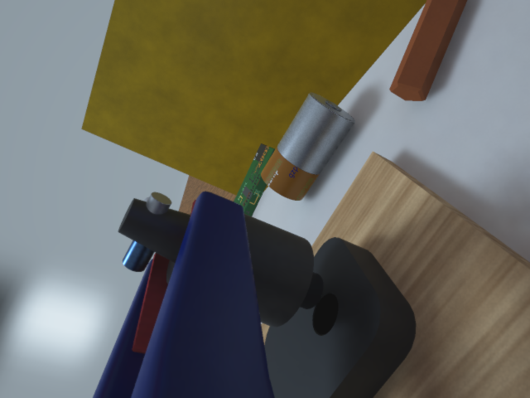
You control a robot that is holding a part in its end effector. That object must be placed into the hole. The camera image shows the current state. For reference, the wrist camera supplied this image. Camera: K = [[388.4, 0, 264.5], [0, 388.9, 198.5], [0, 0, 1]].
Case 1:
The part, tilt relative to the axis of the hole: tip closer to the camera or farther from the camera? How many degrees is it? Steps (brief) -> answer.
If it were straight, the part would be seen about 60° from end-on
It's seen about 58° from end-on
Its tail end leans 60 - 58 = 2° closer to the camera, so its tip points farther from the camera
Final answer: Farther, 2 degrees
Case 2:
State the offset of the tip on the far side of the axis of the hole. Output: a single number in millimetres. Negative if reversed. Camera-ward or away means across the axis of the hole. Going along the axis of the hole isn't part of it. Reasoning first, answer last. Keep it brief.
Tip at [312, 291], hole at [324, 313]
Gap along the axis ≈ 4.1 mm
Pushed straight in, it lands at [321, 294]
Its miss has a component of 8.9 px farther from the camera
Scale that way ≈ 1.44 px/mm
Offset = 8.9 / 1.44 = 6.2 mm
Final answer: 6.2
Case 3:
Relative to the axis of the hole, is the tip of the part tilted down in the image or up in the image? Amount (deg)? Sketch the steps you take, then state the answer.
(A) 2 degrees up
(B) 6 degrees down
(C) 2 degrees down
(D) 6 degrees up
Tip at [312, 291]
50 mm back along its center line: [193, 242]
If it were straight, that would be at [190, 247]
The difference has a component of 5.0 px up in the image
At about 3.01 px/mm, that's 5.0 / 3.01 = 1.7 mm
Its tail end leans asin(1.7 / 50) = 2° that way, so its tip points down in the image
Final answer: C
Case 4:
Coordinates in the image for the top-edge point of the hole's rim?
[330, 293]
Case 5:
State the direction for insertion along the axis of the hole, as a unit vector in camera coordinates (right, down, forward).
[0.87, 0.38, 0.32]
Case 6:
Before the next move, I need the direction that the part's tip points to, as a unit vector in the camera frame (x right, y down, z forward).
[0.84, 0.41, 0.35]
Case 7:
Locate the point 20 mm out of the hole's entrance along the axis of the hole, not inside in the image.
[278, 297]
